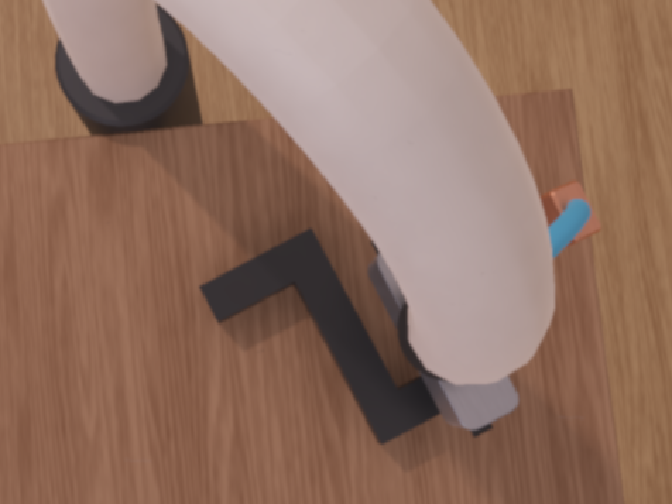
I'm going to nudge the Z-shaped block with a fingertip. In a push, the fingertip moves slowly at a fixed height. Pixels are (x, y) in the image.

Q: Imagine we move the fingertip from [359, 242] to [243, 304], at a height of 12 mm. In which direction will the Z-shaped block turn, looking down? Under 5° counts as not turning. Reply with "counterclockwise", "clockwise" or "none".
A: counterclockwise

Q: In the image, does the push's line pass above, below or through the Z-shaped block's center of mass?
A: Above it

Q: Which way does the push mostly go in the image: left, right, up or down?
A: left
